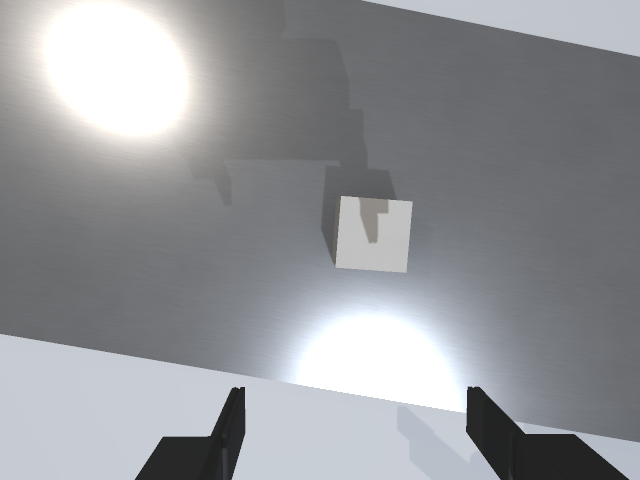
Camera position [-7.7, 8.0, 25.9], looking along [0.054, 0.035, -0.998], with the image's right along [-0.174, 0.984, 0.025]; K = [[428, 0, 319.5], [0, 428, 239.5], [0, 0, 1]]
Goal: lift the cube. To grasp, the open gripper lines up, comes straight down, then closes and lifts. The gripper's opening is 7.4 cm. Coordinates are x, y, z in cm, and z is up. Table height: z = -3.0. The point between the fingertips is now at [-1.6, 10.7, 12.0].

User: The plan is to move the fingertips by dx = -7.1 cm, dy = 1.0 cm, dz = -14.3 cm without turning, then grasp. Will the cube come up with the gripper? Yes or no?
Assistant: Yes
